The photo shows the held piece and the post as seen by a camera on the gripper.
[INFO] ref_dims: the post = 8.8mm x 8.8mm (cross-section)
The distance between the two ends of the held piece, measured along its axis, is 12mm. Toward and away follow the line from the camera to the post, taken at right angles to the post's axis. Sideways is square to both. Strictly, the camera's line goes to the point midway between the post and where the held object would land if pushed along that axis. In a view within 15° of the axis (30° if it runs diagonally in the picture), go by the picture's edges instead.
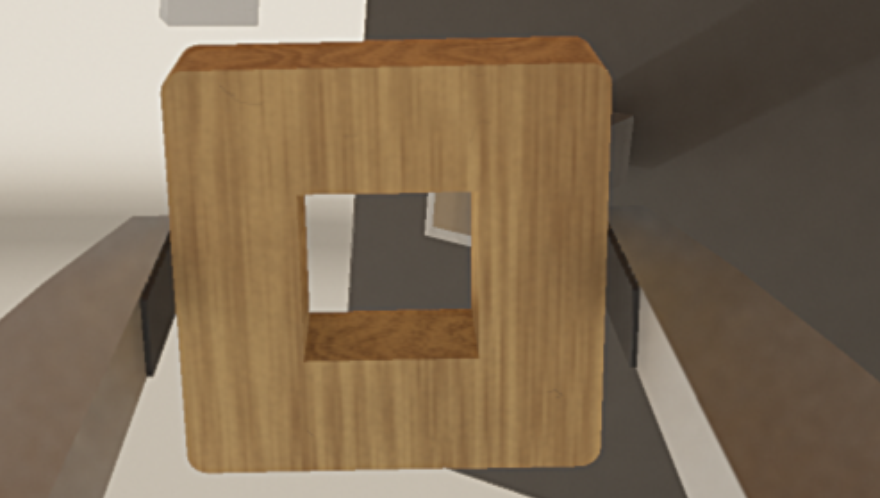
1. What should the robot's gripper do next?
Swing the held piece's back end 18° up in the image and 26° away from the camera, pivoting on its leading end. Twist it 4° clockwise, as seen from its back end. Then guide it straight on.
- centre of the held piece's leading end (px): (389, 234)
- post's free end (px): (455, 208)
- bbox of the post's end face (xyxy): [432, 180, 479, 237]
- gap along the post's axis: 12.4 mm
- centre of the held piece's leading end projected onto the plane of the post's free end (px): (449, 207)
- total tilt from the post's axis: 32°
